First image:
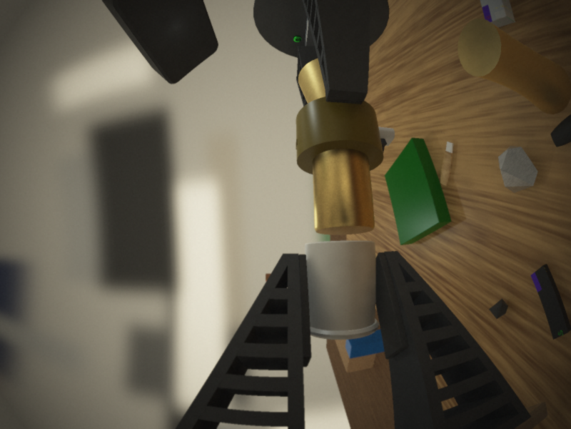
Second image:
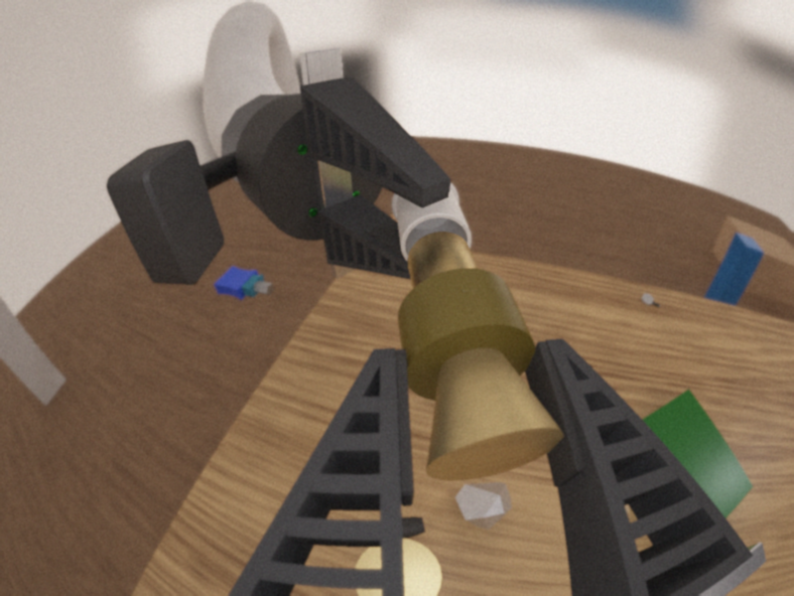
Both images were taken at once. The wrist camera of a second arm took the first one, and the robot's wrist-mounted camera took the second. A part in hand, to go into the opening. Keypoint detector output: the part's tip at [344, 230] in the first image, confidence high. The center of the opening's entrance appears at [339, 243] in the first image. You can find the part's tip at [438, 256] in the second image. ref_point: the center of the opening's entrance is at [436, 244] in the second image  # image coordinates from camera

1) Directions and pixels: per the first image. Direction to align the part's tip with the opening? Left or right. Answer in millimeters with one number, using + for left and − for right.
1.8
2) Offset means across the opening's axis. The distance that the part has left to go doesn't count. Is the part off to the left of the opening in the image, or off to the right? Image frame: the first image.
It's off to the right.
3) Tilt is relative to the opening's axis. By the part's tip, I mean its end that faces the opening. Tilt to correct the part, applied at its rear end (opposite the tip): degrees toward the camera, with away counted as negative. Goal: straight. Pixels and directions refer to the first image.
2.0°
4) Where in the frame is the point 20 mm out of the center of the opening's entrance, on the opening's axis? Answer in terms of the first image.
[337, 186]
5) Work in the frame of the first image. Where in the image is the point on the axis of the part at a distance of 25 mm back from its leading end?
[340, 163]
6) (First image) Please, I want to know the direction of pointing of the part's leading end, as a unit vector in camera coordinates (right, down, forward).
[0.00, 0.98, -0.20]
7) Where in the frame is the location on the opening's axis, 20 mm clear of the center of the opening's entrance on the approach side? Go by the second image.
[447, 284]
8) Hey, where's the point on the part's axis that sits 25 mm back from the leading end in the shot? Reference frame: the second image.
[455, 311]
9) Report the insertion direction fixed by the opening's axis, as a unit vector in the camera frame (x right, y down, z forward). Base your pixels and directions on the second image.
[-0.07, -0.71, 0.70]
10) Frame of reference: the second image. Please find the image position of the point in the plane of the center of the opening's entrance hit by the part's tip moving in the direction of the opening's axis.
[436, 249]
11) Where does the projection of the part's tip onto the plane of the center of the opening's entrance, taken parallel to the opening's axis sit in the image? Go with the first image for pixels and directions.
[345, 243]
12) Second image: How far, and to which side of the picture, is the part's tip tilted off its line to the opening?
2.0° to the left
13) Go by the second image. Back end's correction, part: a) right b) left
b
